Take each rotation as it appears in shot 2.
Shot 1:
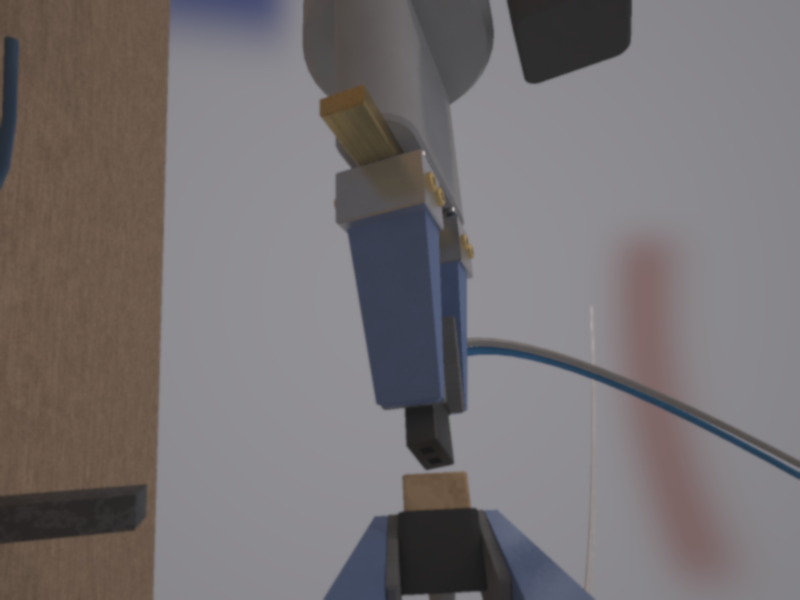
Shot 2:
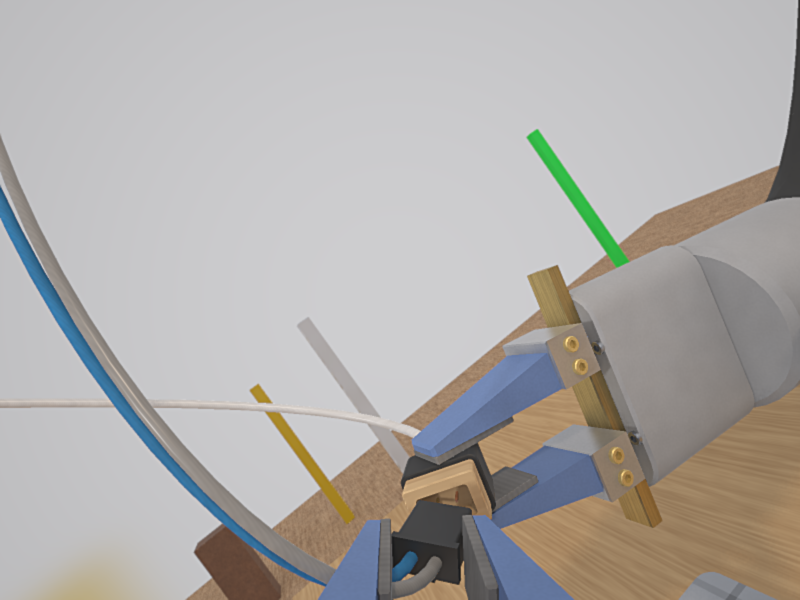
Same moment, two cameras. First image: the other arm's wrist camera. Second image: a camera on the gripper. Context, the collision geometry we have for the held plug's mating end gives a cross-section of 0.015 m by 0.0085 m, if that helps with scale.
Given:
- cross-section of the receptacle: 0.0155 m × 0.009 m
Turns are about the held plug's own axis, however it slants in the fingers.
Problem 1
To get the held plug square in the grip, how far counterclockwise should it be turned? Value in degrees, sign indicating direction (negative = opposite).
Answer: -1.6
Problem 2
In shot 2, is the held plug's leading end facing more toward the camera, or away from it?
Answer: away
